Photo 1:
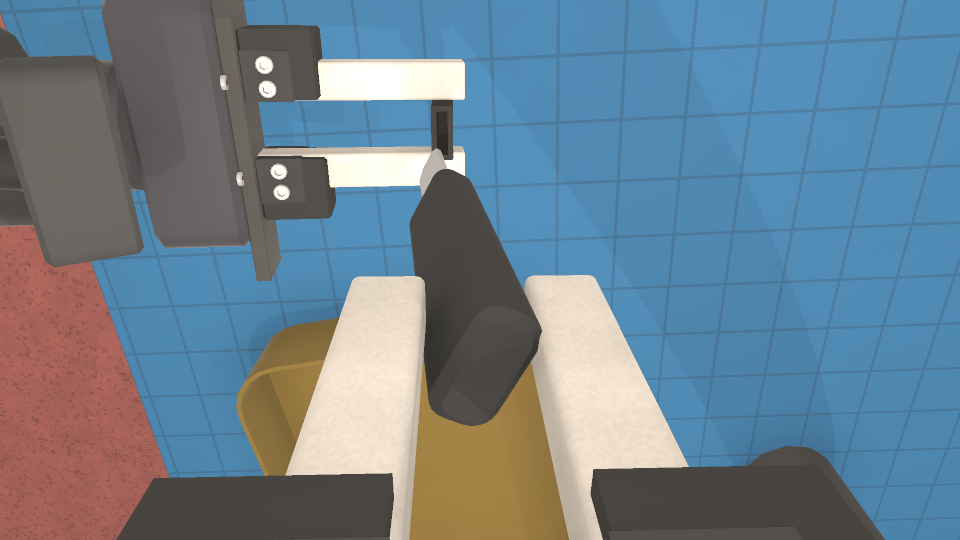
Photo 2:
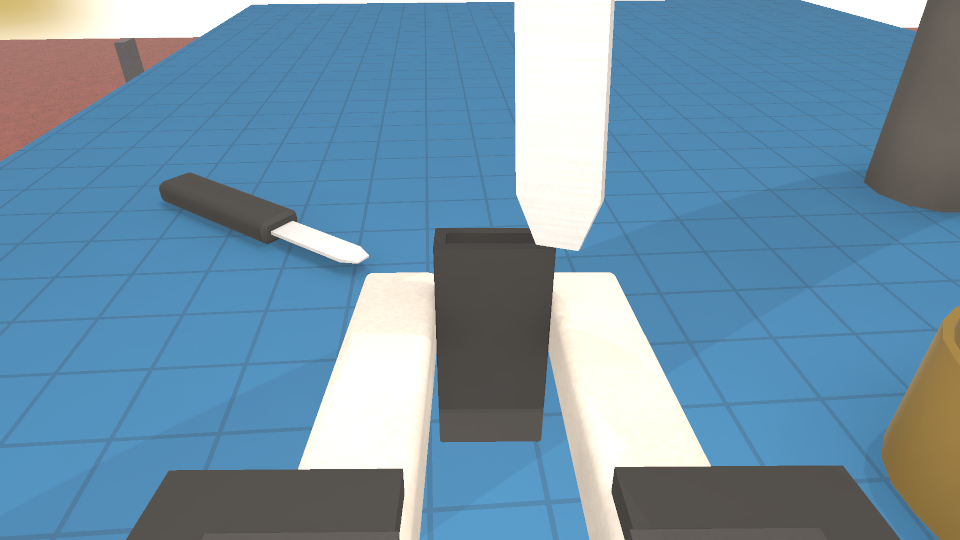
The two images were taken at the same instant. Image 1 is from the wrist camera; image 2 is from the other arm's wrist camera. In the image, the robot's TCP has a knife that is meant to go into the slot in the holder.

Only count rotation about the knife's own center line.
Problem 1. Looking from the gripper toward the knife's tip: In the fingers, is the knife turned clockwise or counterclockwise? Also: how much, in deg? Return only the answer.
28 degrees clockwise
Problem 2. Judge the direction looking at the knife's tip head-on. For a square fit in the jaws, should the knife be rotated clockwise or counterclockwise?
Clockwise
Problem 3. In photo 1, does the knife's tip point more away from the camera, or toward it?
Away
